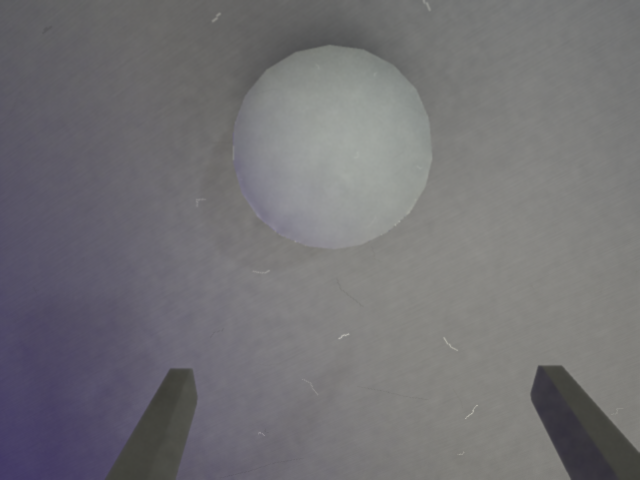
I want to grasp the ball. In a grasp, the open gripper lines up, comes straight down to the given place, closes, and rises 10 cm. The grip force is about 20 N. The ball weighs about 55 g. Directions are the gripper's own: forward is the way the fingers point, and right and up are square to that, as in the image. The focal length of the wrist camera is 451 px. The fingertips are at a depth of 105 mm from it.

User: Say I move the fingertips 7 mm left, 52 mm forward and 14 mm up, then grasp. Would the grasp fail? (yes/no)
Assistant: yes
